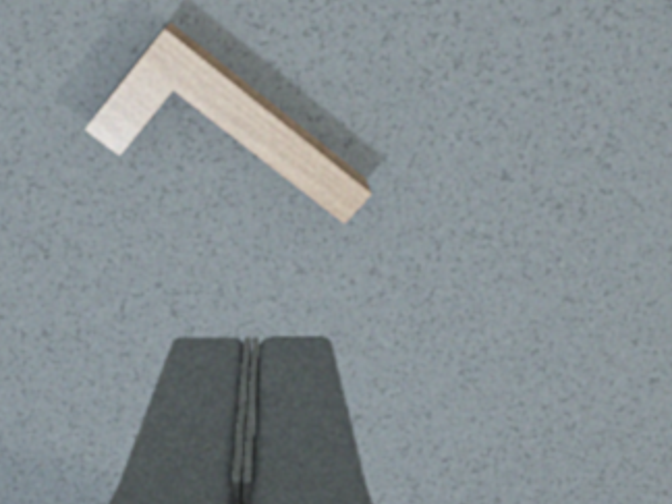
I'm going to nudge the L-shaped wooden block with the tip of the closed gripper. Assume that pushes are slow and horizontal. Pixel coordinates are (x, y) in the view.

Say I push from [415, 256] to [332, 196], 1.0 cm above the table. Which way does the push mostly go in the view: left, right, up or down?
left

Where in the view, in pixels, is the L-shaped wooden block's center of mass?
[227, 118]

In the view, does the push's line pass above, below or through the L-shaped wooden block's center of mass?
Through it

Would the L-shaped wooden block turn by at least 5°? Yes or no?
No
